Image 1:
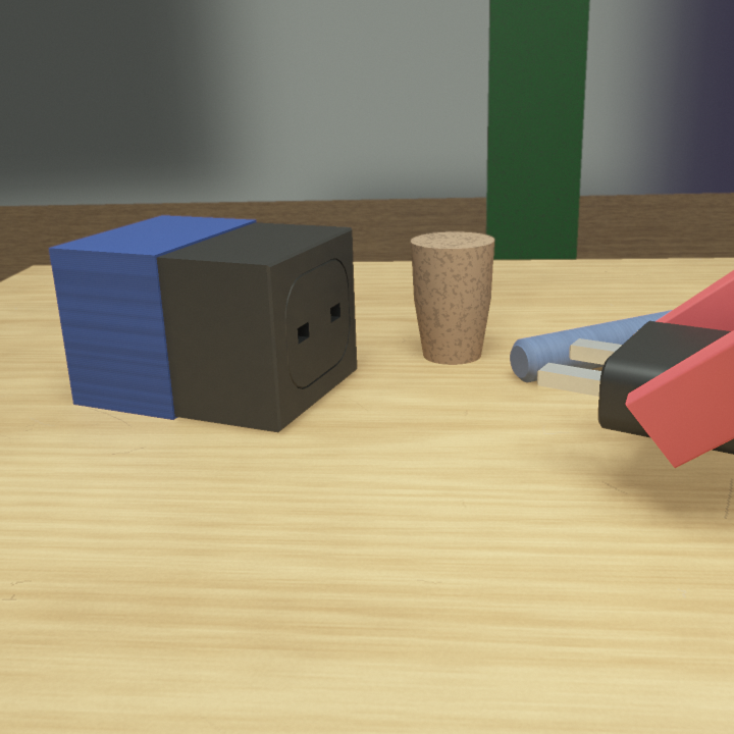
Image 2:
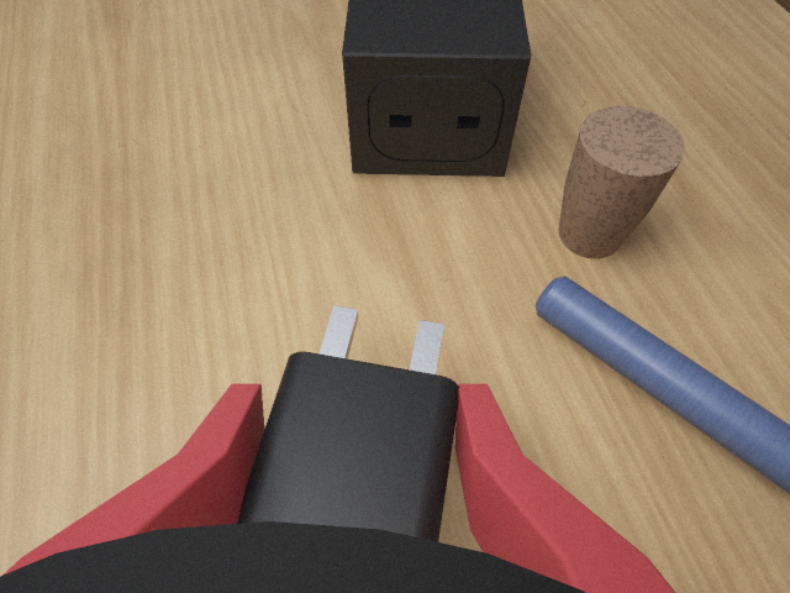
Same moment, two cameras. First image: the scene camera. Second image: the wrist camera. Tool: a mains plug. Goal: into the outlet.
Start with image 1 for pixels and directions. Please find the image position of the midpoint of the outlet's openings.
[320, 322]
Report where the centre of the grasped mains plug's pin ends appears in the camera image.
[557, 360]
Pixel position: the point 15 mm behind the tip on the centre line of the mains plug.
[615, 370]
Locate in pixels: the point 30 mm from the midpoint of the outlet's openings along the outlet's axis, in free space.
[413, 331]
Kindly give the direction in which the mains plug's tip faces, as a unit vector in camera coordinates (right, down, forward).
[-0.84, -0.16, 0.52]
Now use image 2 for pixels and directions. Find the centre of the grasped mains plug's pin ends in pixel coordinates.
[388, 317]
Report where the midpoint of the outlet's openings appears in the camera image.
[434, 121]
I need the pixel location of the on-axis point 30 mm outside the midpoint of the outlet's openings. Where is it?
[435, 190]
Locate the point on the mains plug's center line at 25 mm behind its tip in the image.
[367, 408]
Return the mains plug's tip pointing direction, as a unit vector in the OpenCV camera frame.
[0.19, -0.82, 0.53]
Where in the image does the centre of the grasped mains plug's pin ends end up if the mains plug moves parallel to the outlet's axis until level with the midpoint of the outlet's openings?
[396, 121]
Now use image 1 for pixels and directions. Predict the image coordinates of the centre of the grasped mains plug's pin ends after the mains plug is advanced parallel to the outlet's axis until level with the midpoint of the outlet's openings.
[301, 334]
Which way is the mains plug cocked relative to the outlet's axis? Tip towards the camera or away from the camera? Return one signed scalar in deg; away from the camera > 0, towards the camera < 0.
9
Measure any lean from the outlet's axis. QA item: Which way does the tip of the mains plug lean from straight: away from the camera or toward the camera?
The tip leans 9° away from the camera.
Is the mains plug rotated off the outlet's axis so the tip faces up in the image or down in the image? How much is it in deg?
3° up
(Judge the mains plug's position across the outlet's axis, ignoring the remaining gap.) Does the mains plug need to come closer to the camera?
No.
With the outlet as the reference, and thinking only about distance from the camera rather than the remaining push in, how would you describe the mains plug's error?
Closer to the camera than the target
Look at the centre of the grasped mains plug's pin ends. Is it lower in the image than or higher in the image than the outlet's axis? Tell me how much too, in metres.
0.0040 m lower
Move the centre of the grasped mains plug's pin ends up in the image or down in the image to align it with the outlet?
up
